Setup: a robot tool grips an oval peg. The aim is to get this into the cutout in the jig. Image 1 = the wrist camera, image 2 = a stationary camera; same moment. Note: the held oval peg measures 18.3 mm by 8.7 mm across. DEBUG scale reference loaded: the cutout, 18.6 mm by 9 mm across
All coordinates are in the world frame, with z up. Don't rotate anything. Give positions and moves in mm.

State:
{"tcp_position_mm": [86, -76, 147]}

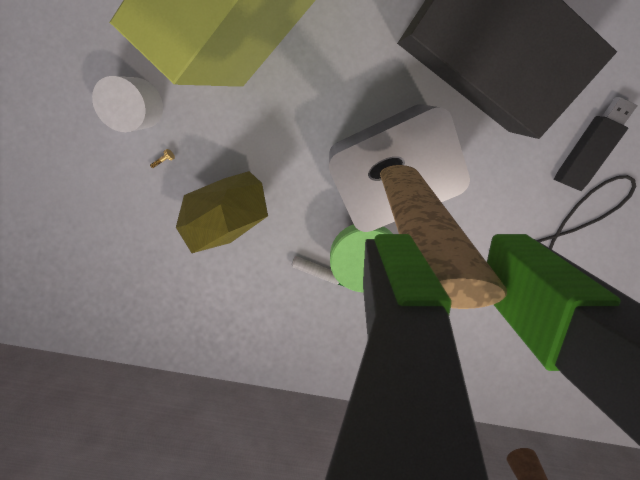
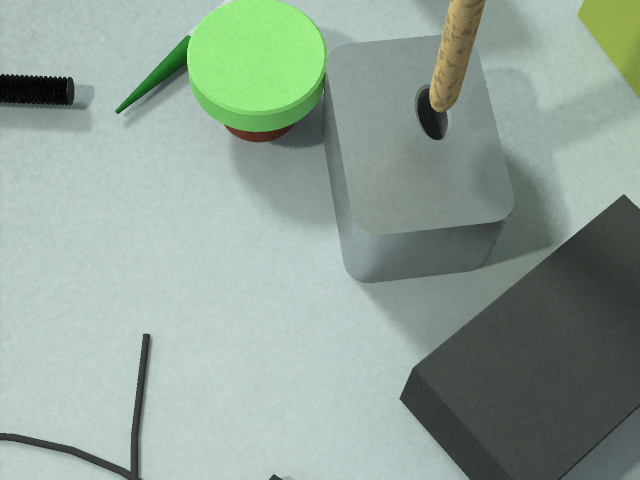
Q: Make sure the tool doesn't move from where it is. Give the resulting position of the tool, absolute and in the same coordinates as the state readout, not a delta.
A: [86, -76, 147]
